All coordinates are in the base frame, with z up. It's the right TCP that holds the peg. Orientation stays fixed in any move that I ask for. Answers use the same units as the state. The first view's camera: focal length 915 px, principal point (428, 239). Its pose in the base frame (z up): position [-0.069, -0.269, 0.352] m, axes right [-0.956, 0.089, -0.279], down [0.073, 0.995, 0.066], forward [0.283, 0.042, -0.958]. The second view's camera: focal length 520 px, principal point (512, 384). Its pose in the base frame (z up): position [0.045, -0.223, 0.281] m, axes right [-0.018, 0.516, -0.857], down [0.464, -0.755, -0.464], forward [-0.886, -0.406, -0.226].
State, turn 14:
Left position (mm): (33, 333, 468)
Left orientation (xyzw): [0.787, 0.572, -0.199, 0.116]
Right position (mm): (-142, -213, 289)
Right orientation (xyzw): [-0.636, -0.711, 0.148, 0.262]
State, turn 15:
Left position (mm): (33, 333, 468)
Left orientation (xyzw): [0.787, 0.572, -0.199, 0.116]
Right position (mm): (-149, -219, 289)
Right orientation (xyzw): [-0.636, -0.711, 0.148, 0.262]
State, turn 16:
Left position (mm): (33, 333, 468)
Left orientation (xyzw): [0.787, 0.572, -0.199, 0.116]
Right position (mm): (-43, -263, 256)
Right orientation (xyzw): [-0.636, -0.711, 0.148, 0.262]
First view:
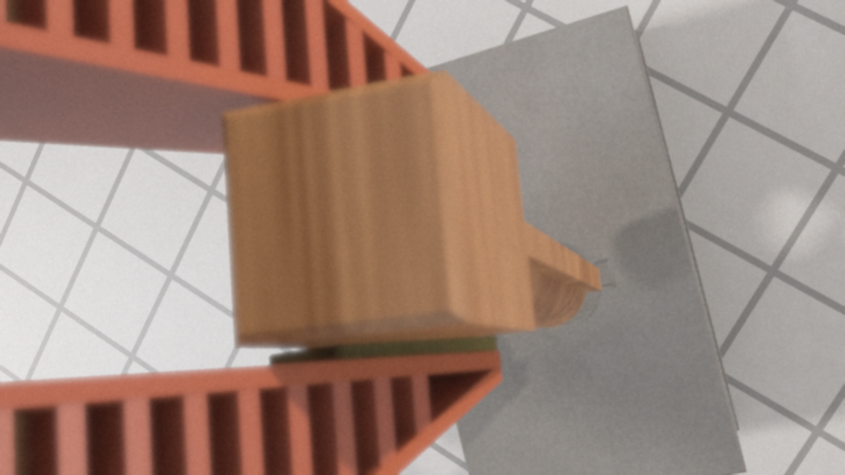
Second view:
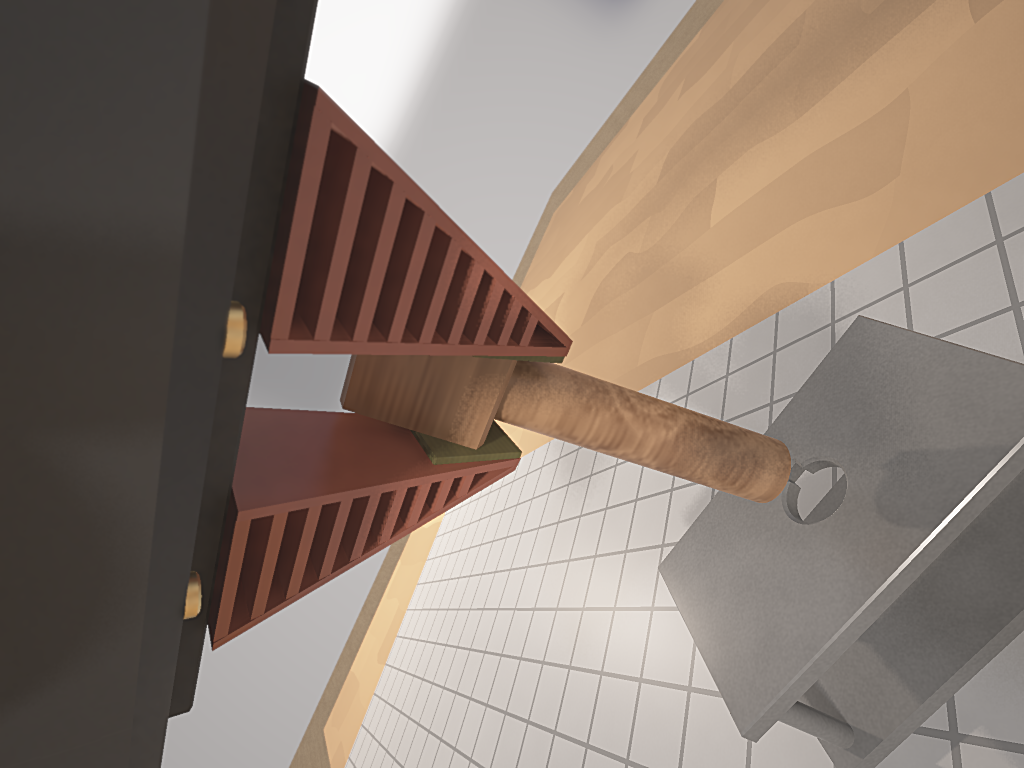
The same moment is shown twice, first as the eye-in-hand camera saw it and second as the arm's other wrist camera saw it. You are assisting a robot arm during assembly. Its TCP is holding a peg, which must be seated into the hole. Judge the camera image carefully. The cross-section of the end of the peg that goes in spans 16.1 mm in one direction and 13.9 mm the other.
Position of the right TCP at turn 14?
(-142, -213, 289)
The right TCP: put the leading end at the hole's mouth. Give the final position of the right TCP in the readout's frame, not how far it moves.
(-43, -262, 244)
